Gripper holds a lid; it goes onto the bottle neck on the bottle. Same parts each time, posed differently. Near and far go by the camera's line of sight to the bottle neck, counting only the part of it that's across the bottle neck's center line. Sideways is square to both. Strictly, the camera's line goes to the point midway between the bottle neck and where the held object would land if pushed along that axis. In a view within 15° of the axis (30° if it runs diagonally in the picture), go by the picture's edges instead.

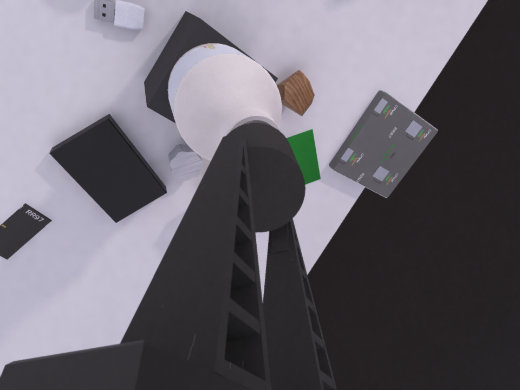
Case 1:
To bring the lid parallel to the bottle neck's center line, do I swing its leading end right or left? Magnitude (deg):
left, 14°

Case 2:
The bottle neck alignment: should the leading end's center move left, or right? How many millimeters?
right, 2.9 mm

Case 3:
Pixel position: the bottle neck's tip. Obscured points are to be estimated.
(254, 144)

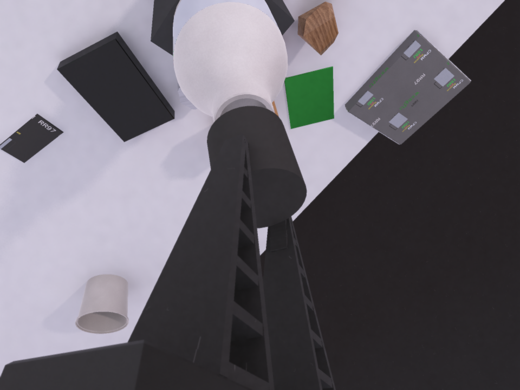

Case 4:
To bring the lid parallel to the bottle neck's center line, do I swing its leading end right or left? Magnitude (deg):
right, 1°

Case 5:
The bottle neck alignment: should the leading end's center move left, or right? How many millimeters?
right, 1.0 mm

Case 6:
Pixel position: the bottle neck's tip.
(244, 120)

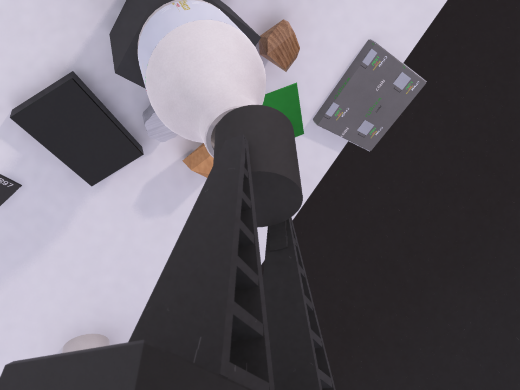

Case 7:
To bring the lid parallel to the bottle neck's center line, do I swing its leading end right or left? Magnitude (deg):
left, 20°

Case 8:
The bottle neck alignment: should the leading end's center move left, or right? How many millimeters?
left, 5.5 mm

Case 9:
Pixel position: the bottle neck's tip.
(237, 136)

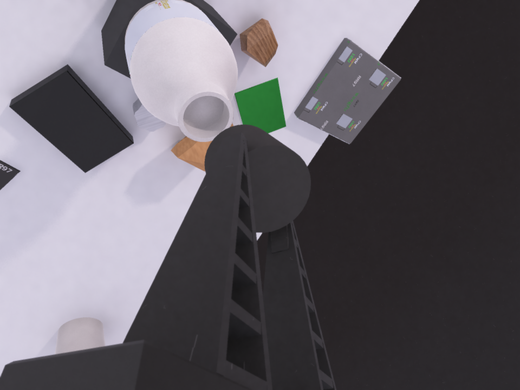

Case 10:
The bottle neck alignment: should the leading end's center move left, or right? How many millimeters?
left, 4.5 mm

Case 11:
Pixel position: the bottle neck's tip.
(206, 117)

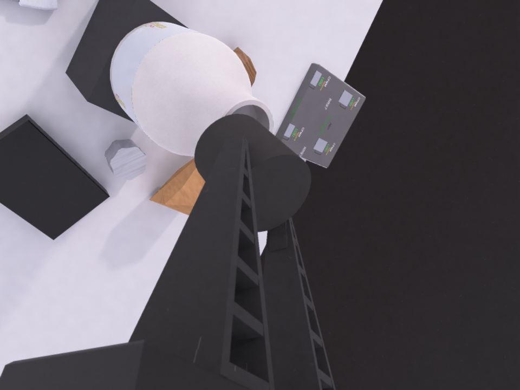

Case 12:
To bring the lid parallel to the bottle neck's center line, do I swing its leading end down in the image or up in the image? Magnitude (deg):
down, 6°

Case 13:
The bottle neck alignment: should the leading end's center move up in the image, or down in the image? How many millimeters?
up, 8.8 mm

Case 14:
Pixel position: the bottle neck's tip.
(246, 131)
